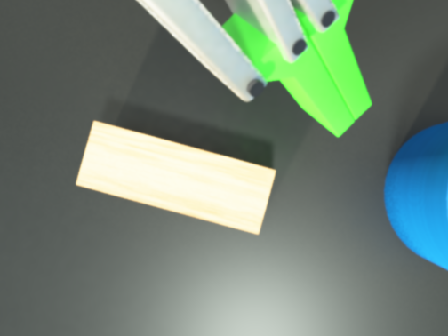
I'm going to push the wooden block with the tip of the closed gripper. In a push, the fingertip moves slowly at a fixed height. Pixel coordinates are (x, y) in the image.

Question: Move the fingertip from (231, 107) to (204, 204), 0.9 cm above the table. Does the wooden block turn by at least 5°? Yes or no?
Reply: Yes
